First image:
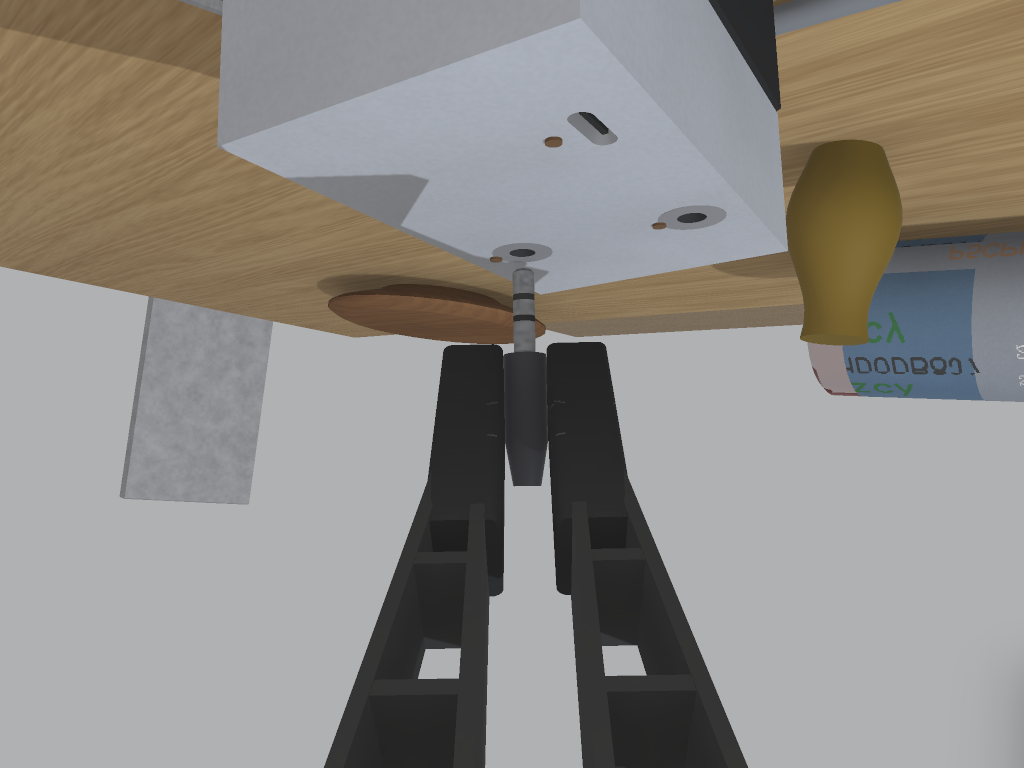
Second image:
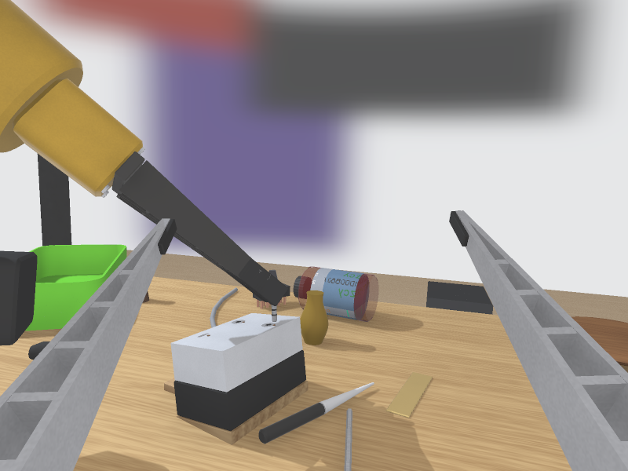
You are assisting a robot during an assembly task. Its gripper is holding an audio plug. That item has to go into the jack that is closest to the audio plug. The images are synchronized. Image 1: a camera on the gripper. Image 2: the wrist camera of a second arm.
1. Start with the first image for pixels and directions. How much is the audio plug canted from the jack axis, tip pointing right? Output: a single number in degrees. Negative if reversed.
0
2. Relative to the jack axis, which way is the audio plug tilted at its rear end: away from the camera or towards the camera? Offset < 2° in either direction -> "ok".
away
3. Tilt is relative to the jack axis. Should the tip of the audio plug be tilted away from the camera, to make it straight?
Yes
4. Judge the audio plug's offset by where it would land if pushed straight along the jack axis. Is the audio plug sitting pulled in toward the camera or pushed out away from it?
Pushed out away from the camera, 5 mm.
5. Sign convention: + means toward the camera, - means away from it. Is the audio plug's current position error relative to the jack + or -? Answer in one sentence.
The error is -.
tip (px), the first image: (523, 269)
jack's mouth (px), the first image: (522, 252)
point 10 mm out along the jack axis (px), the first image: (523, 314)
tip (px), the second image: (274, 321)
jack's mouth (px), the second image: (268, 324)
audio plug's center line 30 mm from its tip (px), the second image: (272, 277)
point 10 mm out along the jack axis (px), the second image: (267, 310)
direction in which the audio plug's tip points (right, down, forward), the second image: [0.04, 1.00, 0.04]
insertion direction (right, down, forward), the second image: [0.09, 0.99, 0.06]
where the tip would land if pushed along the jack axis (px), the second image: (274, 323)
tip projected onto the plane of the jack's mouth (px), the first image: (523, 261)
